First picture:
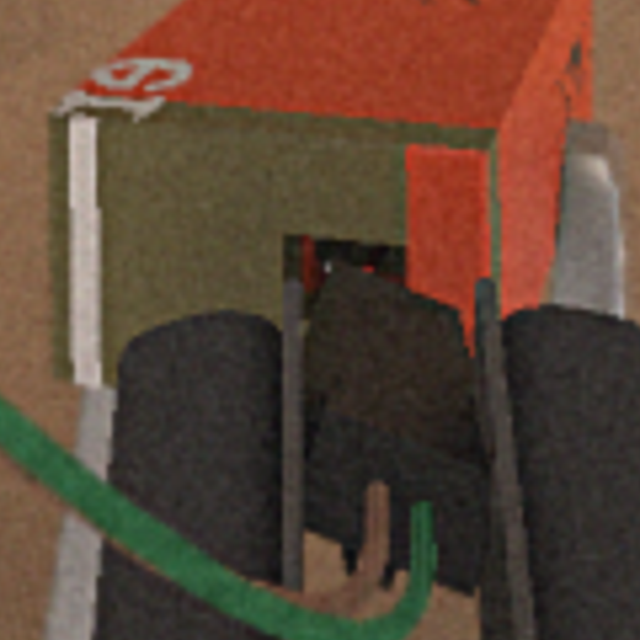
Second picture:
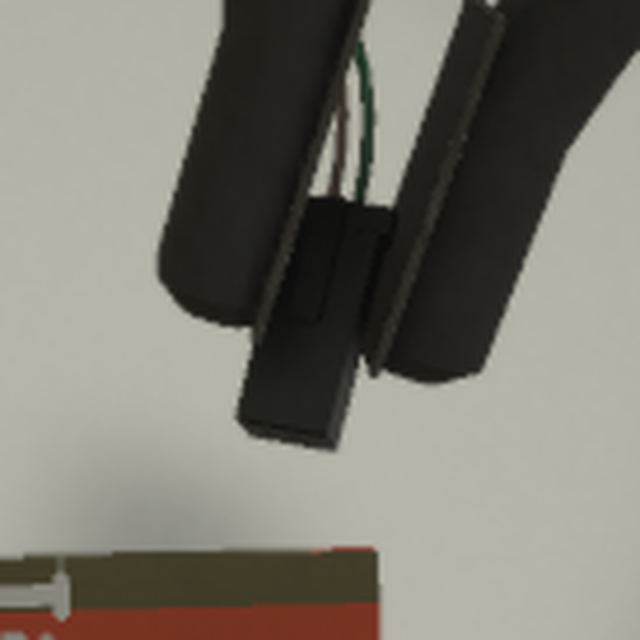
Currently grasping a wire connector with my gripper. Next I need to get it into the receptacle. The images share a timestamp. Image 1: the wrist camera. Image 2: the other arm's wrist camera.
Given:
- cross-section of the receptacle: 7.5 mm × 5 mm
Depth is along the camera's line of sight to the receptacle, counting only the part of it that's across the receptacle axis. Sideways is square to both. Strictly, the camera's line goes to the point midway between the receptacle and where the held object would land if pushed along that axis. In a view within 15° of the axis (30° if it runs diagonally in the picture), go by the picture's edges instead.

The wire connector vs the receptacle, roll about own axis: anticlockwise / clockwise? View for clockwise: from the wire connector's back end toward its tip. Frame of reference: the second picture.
clockwise
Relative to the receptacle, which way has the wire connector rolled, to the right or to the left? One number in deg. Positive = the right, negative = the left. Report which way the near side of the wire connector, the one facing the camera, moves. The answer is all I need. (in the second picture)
-23
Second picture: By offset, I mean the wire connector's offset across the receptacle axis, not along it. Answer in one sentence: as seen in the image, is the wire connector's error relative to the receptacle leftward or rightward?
Its error is rightward.
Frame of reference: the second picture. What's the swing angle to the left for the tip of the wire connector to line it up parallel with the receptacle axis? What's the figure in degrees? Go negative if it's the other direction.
-16
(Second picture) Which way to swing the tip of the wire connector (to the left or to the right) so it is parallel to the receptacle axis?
right
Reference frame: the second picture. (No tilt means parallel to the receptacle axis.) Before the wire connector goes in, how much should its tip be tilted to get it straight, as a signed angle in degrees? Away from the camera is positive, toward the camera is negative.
+6°
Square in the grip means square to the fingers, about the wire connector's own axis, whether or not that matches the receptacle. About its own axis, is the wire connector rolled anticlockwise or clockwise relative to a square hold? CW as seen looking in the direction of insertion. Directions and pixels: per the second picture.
clockwise
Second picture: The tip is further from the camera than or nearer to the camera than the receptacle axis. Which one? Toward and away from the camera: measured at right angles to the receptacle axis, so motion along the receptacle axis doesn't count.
further
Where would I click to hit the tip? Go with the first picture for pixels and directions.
[380, 322]
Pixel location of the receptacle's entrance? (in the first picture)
[344, 282]
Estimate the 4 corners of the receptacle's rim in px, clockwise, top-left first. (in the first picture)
[281, 233], [407, 246], [408, 333], [283, 318]
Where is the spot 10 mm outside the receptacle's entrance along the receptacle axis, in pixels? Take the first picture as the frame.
[294, 369]
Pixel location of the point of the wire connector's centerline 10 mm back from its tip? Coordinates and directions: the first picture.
[390, 417]
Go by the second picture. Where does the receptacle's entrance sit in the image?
[235, 556]
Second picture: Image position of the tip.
[285, 437]
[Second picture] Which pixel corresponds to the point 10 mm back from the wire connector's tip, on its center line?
[318, 307]
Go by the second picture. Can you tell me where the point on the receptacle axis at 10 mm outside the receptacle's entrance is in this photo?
[231, 415]
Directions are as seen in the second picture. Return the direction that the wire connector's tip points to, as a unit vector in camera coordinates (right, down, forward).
[-0.25, 0.96, -0.08]
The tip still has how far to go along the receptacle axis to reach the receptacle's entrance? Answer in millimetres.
8.7 mm
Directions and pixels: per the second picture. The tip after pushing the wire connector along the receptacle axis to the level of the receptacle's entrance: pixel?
[288, 557]
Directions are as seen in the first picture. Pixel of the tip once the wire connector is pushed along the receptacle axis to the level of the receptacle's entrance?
[417, 250]
